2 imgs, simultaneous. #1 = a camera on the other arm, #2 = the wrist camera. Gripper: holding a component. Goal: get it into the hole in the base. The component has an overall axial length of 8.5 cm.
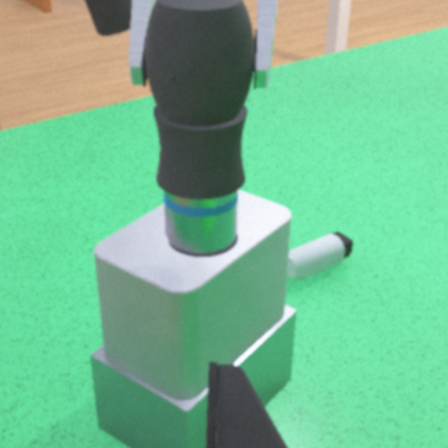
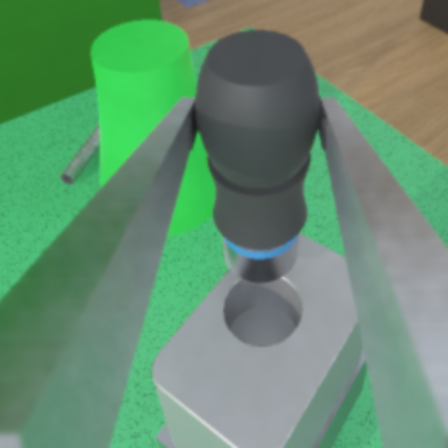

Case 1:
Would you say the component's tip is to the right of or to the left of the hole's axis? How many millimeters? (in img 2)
left, 0.1 mm
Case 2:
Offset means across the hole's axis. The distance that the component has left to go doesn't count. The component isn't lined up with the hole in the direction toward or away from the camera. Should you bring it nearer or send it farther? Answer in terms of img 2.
Nearer
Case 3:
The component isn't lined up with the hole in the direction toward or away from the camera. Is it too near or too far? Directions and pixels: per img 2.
Too far
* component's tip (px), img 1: [201, 233]
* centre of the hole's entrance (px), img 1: [202, 237]
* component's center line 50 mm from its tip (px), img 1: [200, 105]
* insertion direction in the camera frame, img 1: [-0.01, 0.85, 0.52]
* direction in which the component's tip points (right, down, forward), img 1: [-0.01, 0.85, 0.52]
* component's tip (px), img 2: [261, 252]
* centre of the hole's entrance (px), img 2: [262, 307]
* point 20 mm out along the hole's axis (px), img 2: [261, 274]
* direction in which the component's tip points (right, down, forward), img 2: [0.00, 0.78, 0.63]
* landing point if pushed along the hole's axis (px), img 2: [261, 269]
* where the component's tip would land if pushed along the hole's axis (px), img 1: [201, 258]
